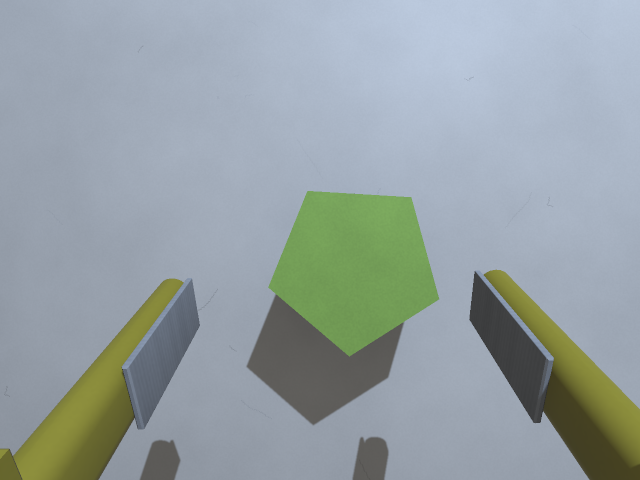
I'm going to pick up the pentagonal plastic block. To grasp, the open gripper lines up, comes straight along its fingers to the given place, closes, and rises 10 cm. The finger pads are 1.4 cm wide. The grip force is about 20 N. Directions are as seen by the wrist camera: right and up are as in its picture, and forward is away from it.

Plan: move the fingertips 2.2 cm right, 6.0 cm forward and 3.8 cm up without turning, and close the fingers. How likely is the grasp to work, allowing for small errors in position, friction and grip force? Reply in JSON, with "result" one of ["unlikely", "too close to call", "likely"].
{"result": "too close to call"}
